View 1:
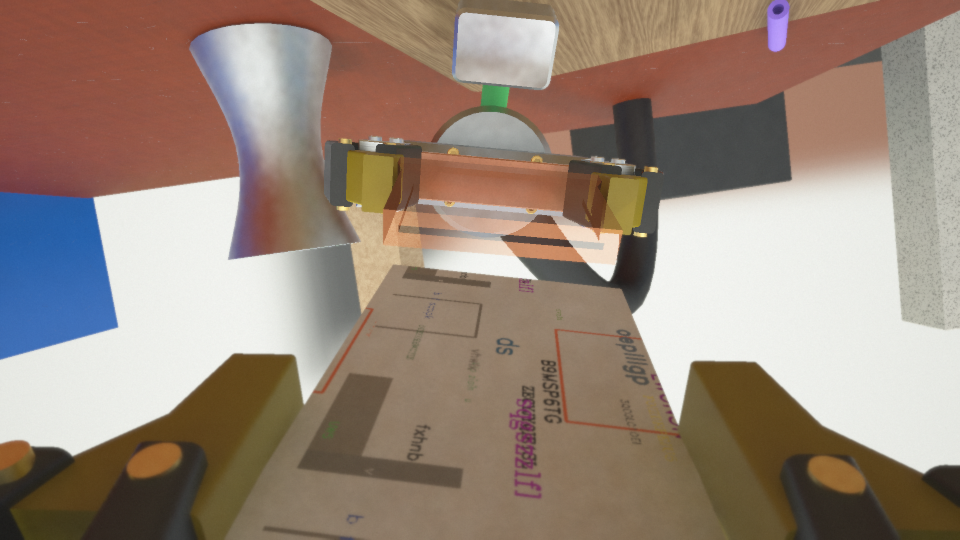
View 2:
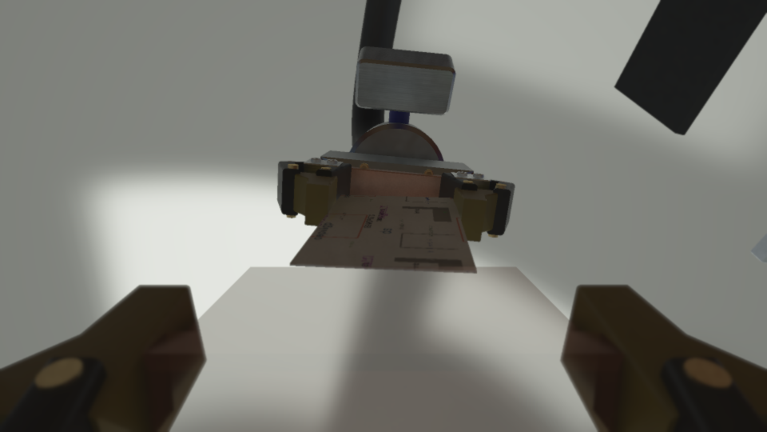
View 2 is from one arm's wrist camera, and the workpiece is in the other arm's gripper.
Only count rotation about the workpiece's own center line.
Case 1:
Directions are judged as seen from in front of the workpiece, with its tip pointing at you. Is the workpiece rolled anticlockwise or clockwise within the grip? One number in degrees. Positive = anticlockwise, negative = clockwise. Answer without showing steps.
+5
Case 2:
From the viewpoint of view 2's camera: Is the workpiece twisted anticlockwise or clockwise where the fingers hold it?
anticlockwise
